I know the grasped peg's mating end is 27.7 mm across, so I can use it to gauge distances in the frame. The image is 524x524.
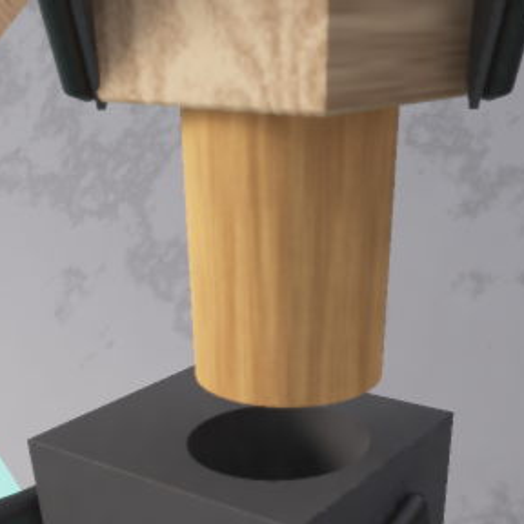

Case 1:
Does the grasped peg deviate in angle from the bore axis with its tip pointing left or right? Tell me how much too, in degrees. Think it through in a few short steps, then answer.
Tip at [288, 370]
30 mm back along its center line: [289, 150]
If it were straight, that would be at [284, 149]
The difference has a component of 4.4 px right
At about 7.68 px/mm, that's 4.4 / 7.68 = 0.6 mm
Its tail end leans asin(0.6 / 30) = 1° that way, so its tip points left
Answer: Left, 1°
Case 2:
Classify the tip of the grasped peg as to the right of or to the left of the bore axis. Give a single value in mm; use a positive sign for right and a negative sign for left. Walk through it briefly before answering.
Tip at [288, 370], bore at [278, 438]
Gap along the axis ≈ 11.8 mm
Pushed straight in, it lands at [289, 443]
Its miss has a component of 11.4 px right
Scale that way ≈ 6.35 px/mm
Offset = 11.4 / 6.35 = 1.8 mm
Answer: 1.8
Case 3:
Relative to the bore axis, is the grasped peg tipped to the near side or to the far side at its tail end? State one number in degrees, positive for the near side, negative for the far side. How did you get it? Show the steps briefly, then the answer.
If it were straight, the grasped peg would be seen about 70° from end-on
It's seen about 70° from end-on
Its tail end leans 70 - 70 = 0°
Answer: 0
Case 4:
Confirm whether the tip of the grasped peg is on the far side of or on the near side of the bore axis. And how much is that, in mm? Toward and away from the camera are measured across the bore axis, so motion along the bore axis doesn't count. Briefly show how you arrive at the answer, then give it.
Tip at [288, 370], bore at [278, 438]
Gap along the axis ≈ 11.8 mm
Pushed straight in, it lands at [289, 443]
Its miss has a component of 4.7 px to the near side
Scale that way ≈ 2.64 px/mm
Offset = 4.7 / 2.64 = 1.8 mm
Answer: Near side, 1.8 mm
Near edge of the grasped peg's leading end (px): [290, 407]
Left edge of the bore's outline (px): [186, 440]
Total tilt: 1°
